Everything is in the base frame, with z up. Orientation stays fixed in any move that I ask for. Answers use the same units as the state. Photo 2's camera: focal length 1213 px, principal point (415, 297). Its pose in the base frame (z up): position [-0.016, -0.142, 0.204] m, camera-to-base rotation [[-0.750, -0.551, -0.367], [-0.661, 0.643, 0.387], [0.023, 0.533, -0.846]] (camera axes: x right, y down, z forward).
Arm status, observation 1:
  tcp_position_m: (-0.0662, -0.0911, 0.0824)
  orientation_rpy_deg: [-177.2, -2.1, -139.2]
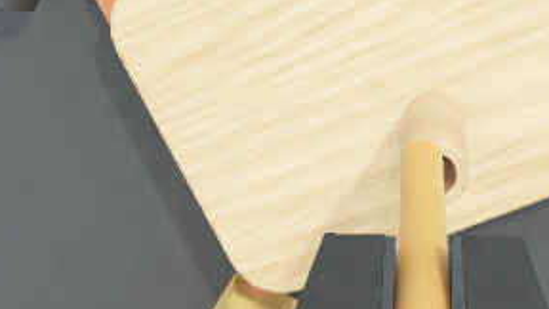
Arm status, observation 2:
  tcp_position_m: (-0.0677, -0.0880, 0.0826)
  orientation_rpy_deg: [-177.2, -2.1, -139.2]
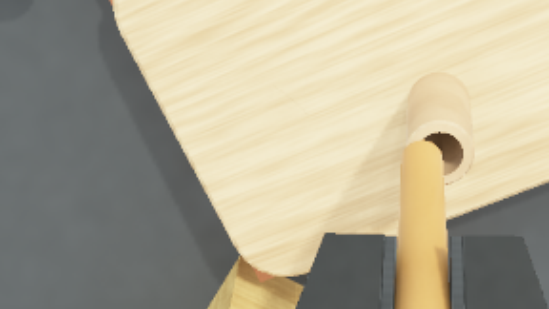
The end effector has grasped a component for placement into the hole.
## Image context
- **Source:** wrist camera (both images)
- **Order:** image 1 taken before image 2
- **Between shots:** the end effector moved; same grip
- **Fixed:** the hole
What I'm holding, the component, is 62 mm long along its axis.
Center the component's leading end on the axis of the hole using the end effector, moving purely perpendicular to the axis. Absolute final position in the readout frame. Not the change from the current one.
(-0.0693, -0.0903, 0.0826)
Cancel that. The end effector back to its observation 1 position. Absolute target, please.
(-0.0662, -0.0911, 0.0824)
